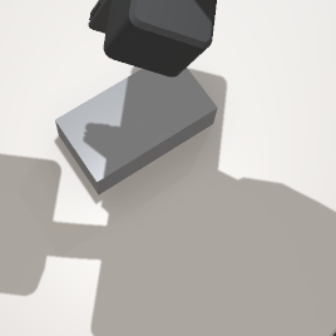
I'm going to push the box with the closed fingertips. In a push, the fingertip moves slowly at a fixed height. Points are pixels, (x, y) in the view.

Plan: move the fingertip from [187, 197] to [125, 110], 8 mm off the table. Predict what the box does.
It slides along with almost no turn.
